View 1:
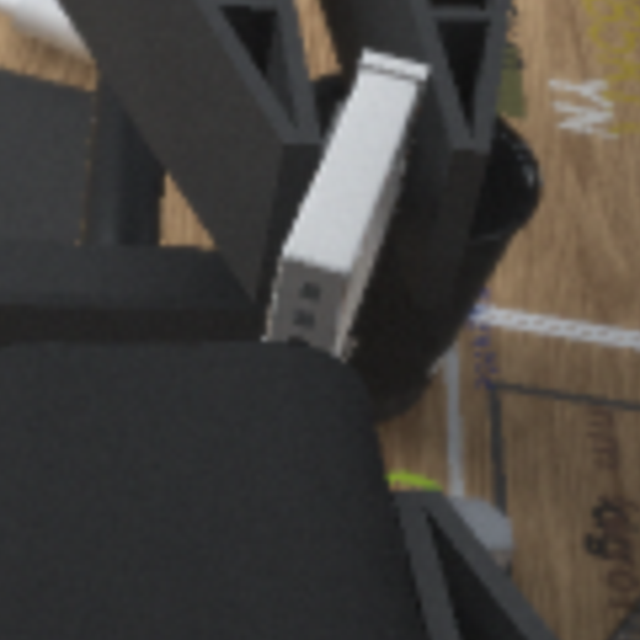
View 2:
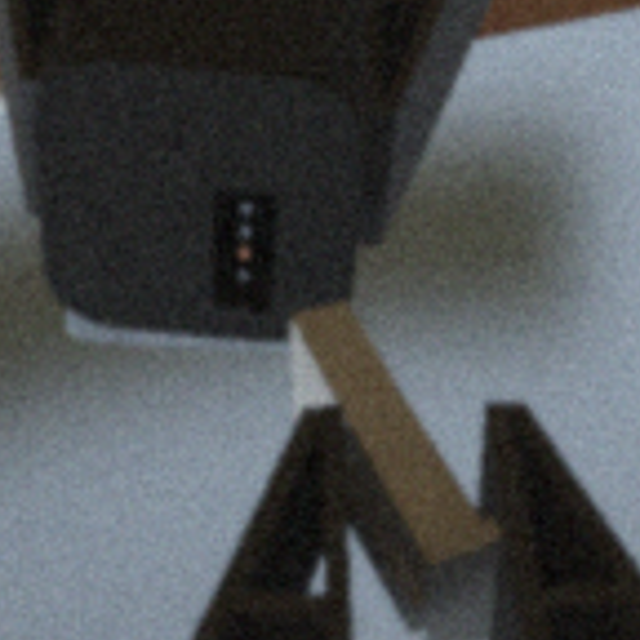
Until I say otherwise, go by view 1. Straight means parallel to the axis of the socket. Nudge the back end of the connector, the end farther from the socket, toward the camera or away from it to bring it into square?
Toward the camera

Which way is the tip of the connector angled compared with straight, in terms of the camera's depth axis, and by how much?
Toward the camera, 3°

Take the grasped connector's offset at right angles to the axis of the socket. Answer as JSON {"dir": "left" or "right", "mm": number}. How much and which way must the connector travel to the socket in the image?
{"dir": "left", "mm": 8}

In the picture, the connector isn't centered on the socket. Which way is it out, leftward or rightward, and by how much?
Rightward, 8 mm

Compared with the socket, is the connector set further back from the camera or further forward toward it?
Further forward

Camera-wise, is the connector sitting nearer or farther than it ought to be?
nearer

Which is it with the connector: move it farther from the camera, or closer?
Move it farther from the camera, 2 mm.

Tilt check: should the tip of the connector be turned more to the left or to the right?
right
